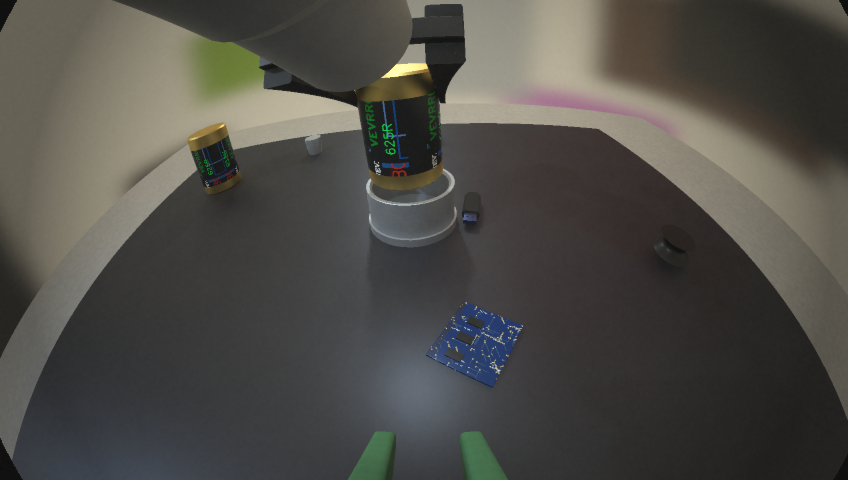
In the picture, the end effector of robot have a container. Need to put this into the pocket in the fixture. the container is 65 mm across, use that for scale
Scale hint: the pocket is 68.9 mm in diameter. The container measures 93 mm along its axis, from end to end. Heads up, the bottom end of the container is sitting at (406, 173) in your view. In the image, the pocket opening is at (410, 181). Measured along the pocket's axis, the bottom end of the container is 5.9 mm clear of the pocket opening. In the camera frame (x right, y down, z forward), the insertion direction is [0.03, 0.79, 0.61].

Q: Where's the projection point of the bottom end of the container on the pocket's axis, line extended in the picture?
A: (409, 175)
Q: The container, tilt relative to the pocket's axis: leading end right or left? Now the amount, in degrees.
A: right, 2°
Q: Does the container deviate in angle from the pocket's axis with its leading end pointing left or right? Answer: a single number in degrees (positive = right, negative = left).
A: 2
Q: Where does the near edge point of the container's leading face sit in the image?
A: (407, 190)
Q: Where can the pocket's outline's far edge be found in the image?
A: (409, 165)
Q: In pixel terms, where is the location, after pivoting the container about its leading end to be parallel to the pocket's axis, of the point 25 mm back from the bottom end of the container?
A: (404, 147)
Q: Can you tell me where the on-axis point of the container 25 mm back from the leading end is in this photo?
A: (403, 147)
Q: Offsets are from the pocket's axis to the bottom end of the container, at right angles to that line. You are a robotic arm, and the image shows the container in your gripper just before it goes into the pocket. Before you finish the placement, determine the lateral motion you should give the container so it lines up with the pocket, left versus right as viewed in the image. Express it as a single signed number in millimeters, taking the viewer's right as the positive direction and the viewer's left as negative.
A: +2.7 mm
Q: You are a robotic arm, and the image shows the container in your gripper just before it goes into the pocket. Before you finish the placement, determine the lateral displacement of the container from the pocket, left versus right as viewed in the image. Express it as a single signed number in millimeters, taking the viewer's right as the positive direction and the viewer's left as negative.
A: -2.7 mm
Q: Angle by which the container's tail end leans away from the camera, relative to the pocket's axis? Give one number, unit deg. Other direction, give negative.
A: -1
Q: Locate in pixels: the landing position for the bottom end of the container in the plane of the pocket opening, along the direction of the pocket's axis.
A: (407, 179)
